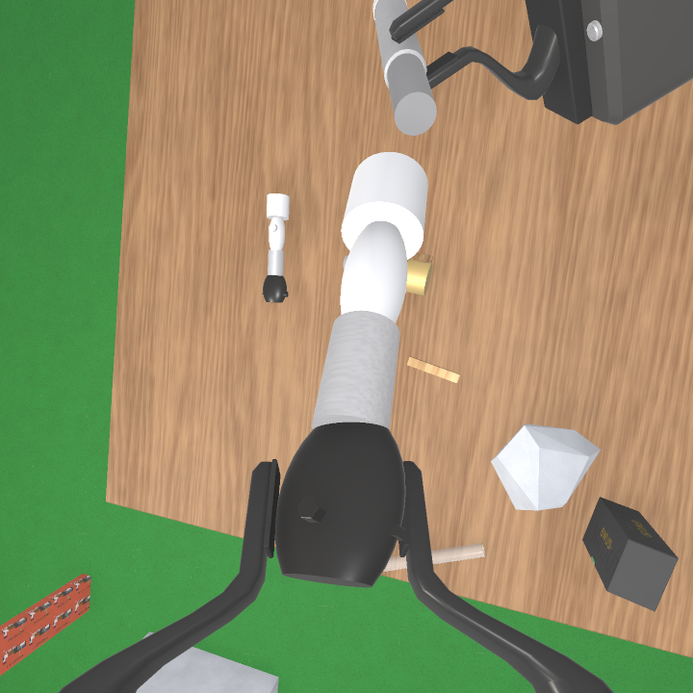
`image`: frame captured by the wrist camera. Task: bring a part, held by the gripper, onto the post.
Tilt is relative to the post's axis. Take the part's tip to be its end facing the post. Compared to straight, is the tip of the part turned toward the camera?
Yes

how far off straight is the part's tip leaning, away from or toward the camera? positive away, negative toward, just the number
-3.3°

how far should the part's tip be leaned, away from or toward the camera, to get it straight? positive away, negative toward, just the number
+3.3°

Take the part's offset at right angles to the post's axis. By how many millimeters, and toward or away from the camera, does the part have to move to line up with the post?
15.3 mm toward the camera.

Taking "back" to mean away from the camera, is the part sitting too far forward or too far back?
too far back

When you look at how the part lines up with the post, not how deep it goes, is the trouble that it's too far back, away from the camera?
Yes

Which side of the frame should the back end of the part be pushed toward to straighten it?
Right

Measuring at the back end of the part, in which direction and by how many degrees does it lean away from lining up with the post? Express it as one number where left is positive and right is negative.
+10.8°

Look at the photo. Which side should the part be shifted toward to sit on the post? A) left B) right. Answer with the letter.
B

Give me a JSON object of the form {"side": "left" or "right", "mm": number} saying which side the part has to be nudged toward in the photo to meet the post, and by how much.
{"side": "right", "mm": 9.6}

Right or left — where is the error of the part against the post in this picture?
Left
